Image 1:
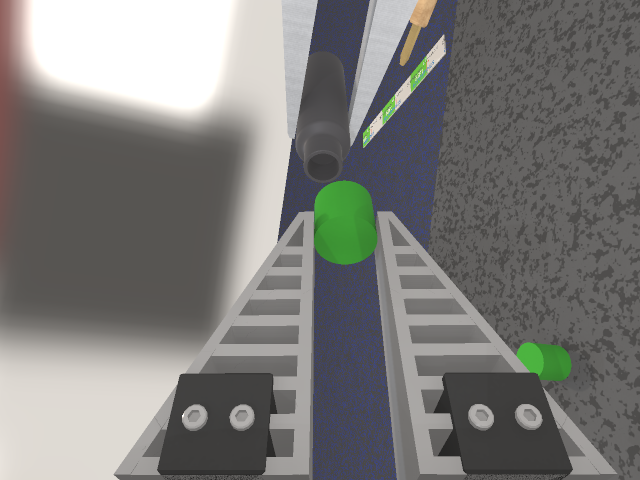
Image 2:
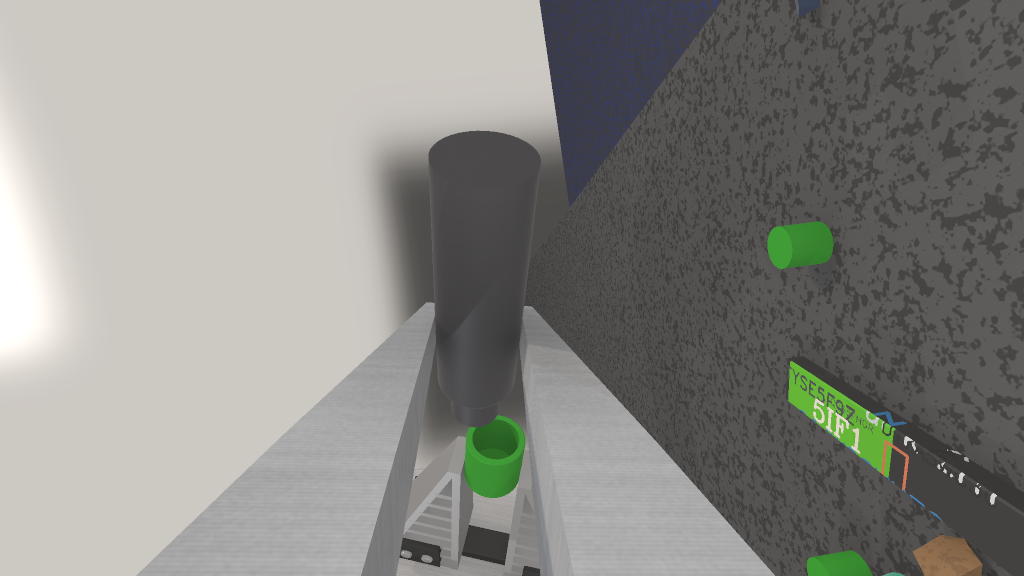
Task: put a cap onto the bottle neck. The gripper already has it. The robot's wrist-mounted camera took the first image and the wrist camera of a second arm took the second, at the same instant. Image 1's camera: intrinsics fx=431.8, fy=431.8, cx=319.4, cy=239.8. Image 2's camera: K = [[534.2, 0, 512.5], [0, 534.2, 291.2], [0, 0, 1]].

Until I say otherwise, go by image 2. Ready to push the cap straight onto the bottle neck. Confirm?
No. Swing the cap's back end 4° farther from the camera, pivoting on its leading end. Shift the cap 6 mm left and 1 mm closer to the camera. Then slide it straight on.

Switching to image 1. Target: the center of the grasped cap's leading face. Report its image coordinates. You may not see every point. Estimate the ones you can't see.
(343, 204)

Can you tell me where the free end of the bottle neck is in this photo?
(323, 167)

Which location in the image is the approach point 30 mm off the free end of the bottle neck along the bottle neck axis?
(323, 228)

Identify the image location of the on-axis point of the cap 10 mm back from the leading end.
(344, 224)

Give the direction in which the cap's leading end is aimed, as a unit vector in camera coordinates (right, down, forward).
[0.00, -0.64, 0.77]

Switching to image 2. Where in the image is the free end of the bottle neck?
(475, 406)

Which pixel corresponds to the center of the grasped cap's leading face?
(495, 438)

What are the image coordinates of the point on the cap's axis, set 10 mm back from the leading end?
(493, 458)

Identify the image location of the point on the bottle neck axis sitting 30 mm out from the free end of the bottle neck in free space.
(473, 463)

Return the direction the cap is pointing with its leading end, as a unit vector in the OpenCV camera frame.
[0.08, -0.77, -0.63]

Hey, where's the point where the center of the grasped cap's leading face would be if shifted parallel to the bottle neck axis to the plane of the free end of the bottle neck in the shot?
(498, 405)

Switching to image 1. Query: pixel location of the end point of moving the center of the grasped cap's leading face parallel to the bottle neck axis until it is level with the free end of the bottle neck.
(341, 172)

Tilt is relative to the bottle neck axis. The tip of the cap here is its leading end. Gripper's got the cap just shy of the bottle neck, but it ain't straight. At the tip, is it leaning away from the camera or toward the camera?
Away
